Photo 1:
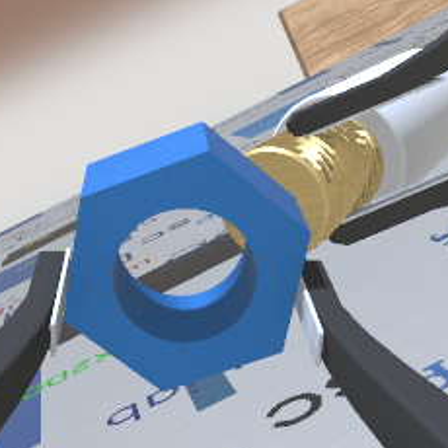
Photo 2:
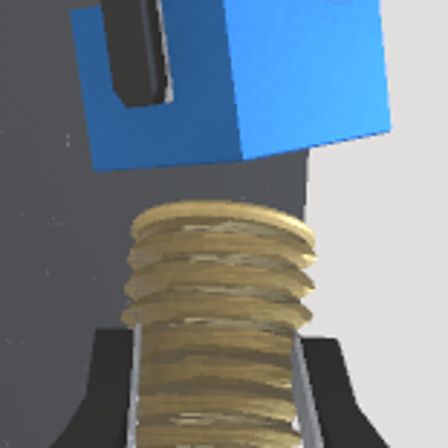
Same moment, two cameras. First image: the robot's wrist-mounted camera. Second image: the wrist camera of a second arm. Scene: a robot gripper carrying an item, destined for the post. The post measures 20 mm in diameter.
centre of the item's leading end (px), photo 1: (181, 236)
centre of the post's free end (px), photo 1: (271, 206)
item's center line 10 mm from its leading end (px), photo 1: (183, 259)
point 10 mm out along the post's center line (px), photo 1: (246, 223)
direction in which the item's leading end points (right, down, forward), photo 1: [0.00, -0.39, 0.92]
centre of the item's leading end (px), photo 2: (240, 144)
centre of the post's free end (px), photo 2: (223, 228)
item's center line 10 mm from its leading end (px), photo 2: (229, 54)
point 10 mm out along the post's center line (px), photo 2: (231, 138)
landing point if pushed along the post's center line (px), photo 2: (231, 256)
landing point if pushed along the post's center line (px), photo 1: (216, 214)

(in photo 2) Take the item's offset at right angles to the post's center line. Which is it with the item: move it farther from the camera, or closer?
Move it closer to the camera, 10.0 mm.

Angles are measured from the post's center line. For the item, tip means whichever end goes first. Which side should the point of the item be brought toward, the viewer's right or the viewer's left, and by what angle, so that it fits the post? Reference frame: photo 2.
The viewer's left, 11.7°

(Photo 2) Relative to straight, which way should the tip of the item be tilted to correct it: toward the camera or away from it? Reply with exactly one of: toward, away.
toward

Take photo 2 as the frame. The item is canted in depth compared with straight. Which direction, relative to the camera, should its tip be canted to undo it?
Toward the camera
